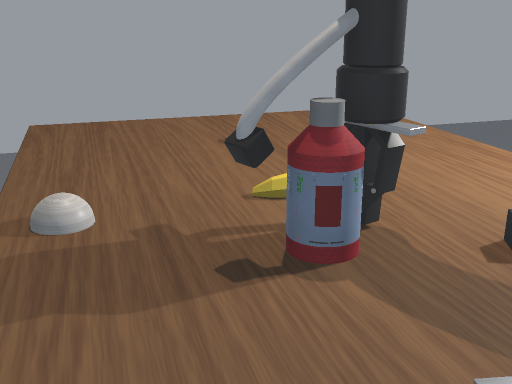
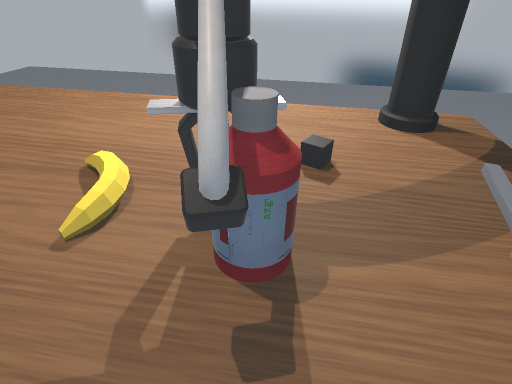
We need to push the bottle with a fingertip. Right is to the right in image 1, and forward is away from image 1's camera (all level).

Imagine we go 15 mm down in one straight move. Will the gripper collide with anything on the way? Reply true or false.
true
